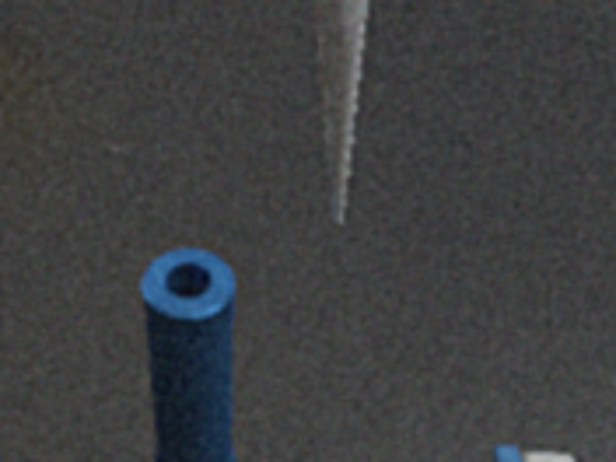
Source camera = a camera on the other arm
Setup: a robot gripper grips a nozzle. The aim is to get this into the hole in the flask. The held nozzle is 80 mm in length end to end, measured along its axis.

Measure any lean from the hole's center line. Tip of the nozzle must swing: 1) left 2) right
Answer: 1
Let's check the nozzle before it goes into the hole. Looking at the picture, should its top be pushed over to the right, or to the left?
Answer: Right
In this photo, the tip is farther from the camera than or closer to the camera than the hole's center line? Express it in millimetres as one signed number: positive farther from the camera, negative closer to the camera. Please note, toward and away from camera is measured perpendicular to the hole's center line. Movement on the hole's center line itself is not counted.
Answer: -0.1
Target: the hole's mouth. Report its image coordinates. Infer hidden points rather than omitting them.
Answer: [188, 280]
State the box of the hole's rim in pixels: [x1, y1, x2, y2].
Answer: [164, 262, 212, 299]
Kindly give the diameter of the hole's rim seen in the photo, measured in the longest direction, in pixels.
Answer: 48
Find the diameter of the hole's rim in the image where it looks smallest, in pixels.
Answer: 36
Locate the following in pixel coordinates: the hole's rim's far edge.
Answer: [189, 262]
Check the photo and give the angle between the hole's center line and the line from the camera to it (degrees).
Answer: 41
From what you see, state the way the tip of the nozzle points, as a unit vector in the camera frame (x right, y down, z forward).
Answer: [0.06, 0.55, 0.83]
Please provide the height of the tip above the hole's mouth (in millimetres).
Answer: 11.9
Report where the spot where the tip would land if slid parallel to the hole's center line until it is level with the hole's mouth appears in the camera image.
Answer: [329, 287]
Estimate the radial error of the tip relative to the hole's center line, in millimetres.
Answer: 17.7
